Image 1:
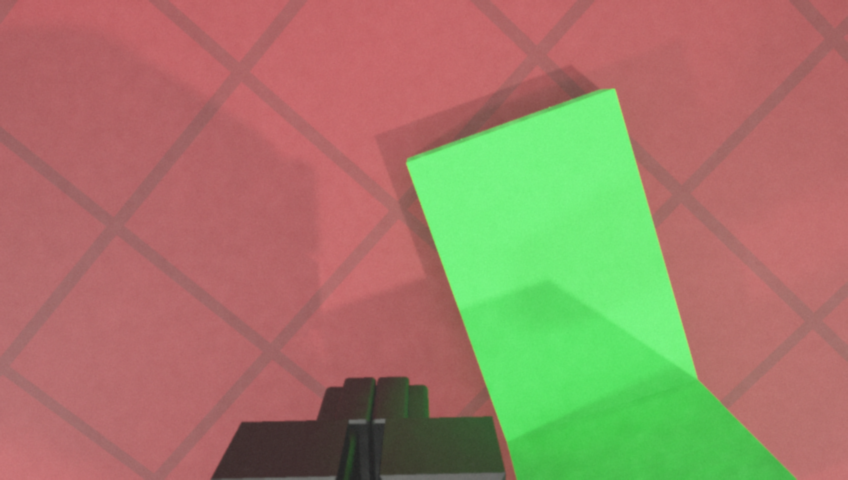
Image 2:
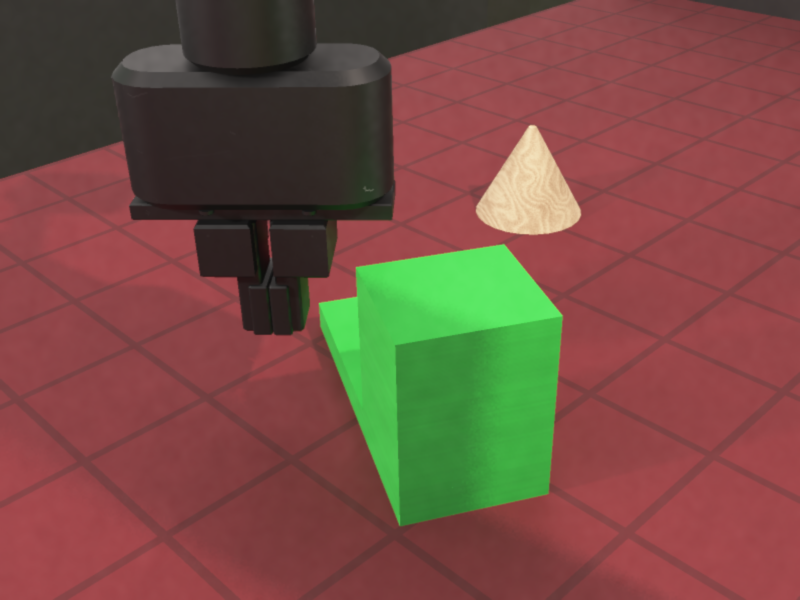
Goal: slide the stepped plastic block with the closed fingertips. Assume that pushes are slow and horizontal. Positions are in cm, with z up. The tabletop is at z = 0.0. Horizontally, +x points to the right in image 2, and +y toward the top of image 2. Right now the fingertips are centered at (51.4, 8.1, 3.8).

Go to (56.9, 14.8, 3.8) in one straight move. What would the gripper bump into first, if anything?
Nothing
